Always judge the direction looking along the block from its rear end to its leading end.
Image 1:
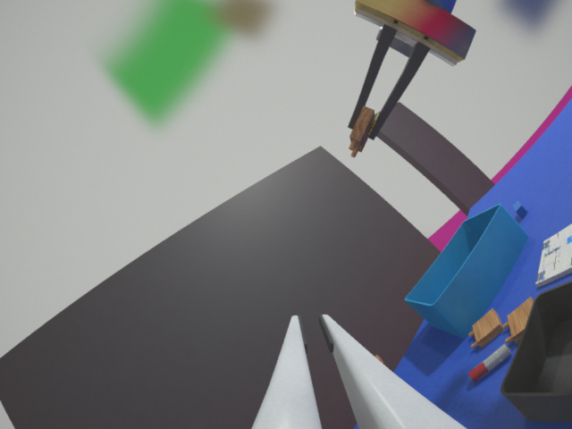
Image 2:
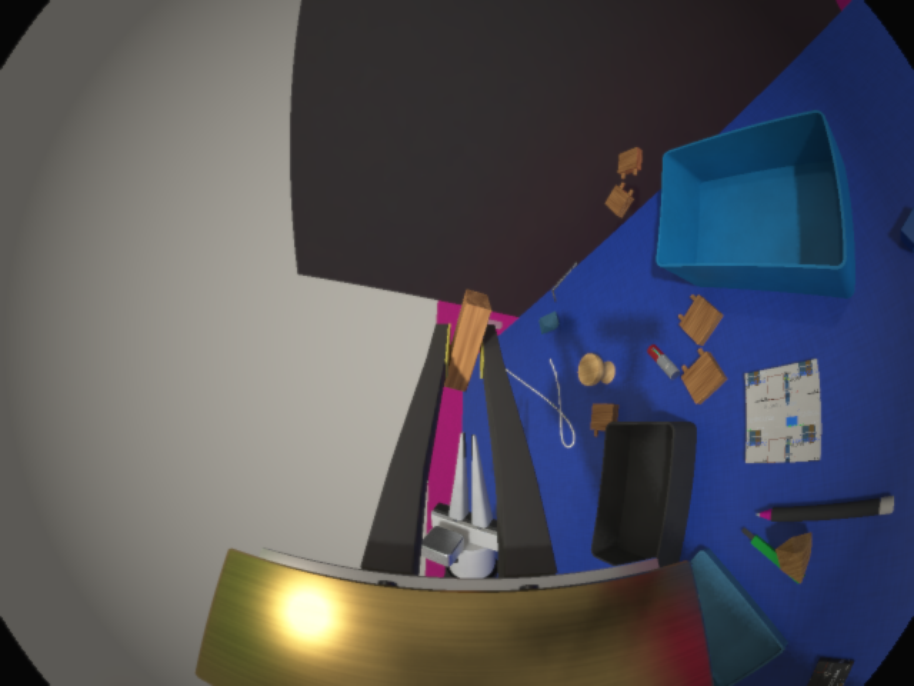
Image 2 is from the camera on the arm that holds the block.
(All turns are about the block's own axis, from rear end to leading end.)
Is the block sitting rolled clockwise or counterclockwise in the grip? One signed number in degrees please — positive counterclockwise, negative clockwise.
-14

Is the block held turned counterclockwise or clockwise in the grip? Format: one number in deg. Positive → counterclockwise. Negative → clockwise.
-14
